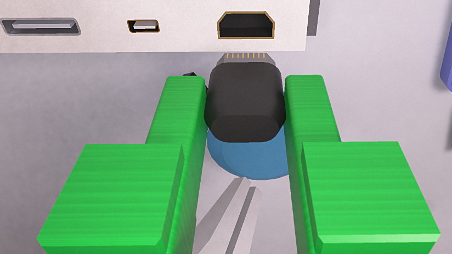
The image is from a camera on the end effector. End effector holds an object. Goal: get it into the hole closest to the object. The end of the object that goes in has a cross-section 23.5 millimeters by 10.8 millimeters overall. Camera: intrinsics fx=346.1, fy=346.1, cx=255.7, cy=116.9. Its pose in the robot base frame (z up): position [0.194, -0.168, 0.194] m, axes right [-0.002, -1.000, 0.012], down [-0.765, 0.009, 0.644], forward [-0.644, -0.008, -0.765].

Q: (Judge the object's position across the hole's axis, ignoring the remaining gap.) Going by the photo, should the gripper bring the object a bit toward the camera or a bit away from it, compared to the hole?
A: A bit toward the camera, 4.8 mm.

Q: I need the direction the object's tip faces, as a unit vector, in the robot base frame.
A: [0.00, 0.00, -1.00]

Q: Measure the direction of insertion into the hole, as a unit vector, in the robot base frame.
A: [0.00, 0.00, -1.00]

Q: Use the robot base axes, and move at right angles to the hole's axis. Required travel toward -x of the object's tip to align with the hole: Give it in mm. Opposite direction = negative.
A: -4.9

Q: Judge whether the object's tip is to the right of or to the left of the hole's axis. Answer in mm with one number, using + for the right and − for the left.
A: 0.5

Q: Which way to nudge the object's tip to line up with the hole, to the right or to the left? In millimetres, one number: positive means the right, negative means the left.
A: -0.5

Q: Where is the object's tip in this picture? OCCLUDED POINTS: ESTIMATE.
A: (246, 64)

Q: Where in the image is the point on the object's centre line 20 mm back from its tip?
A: (245, 94)

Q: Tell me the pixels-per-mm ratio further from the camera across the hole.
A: 2.1

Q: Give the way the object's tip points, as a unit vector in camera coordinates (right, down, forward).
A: [-0.01, -0.64, 0.76]

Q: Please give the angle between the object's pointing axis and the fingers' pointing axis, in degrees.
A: 0 degrees

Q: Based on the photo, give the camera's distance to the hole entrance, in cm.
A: 16.1 cm

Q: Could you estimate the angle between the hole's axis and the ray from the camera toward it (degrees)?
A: 25 degrees

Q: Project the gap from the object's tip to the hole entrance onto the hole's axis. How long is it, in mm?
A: 25.4 mm

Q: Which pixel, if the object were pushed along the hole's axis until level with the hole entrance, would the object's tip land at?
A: (246, 35)
